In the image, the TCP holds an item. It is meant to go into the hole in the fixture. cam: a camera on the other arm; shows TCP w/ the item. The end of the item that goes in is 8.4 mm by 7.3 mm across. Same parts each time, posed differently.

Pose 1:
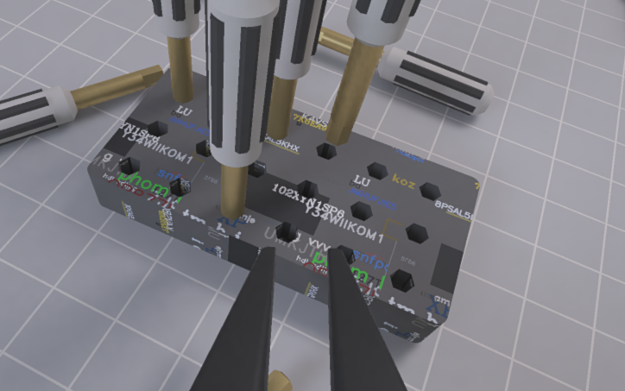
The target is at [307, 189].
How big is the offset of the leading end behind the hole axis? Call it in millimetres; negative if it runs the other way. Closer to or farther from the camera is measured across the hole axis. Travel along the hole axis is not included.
8.4

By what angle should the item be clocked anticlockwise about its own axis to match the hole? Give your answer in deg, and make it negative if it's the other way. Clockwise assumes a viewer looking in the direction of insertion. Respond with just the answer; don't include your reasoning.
11
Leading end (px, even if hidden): [336, 137]
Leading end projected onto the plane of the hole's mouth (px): [324, 175]
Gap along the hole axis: 21.3 mm

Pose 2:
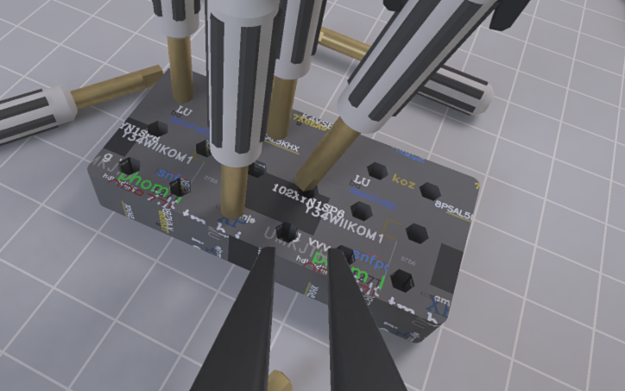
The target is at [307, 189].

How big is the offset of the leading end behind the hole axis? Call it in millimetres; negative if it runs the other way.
1.7

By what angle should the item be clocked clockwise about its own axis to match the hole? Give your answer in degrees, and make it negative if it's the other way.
-14

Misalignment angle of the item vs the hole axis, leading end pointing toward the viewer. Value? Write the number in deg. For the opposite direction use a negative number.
-3
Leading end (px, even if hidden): [304, 182]
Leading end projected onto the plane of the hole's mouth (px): [303, 184]
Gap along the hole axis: 1.3 mm

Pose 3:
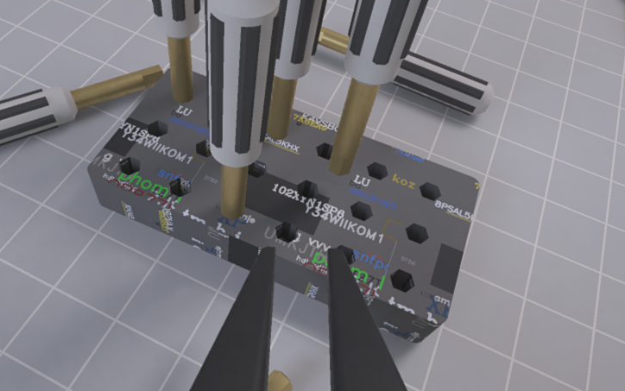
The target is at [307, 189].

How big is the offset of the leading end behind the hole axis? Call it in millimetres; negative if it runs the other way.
4.8

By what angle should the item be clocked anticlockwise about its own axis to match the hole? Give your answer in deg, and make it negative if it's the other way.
16

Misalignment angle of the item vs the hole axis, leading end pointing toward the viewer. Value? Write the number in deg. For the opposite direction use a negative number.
2
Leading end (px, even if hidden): [338, 168]
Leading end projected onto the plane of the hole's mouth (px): [332, 186]
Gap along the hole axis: 10.8 mm

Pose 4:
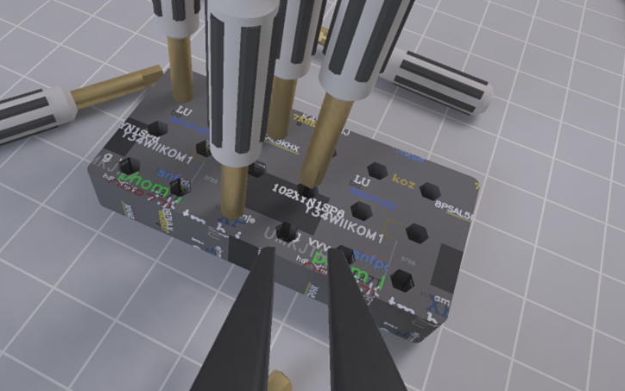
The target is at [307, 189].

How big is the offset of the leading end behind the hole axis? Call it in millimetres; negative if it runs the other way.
-3.2

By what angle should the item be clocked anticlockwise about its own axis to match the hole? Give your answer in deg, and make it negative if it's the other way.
2

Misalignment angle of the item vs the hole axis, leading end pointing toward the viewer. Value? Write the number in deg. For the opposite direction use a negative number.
2
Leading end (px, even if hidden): [310, 179]
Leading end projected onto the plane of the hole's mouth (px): [305, 196]
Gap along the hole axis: 10.0 mm

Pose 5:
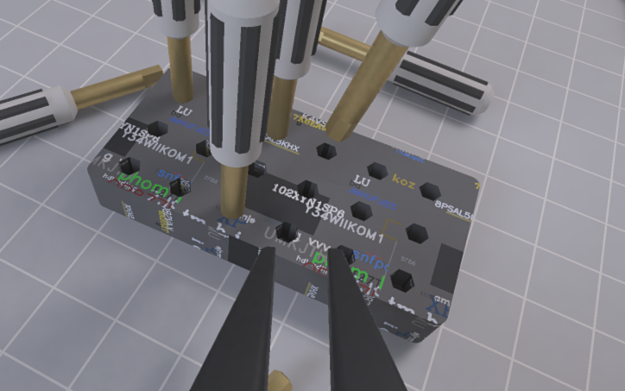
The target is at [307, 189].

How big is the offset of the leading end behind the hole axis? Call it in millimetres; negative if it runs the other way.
2.8

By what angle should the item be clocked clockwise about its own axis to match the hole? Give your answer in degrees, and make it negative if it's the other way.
3

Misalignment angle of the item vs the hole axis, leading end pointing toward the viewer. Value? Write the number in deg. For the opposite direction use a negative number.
-2
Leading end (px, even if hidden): [336, 132]
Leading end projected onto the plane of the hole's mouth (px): [319, 186]
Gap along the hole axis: 29.4 mm

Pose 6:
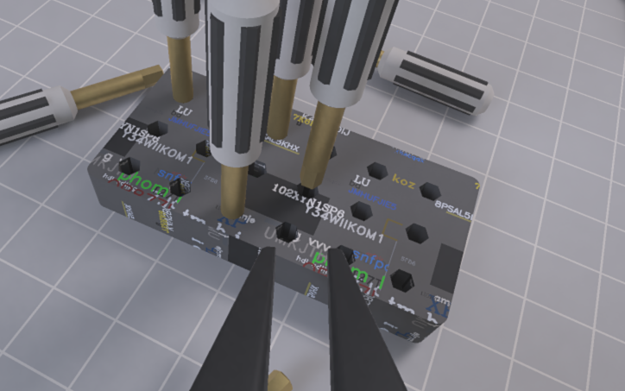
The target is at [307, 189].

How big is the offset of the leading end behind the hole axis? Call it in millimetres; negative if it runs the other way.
0.0

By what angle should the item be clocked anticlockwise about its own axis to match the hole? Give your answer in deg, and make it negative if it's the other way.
0

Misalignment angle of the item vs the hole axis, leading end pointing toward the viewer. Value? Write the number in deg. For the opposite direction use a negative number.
0
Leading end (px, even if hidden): [310, 180]
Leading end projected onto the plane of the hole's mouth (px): [307, 189]
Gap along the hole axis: 5.5 mm
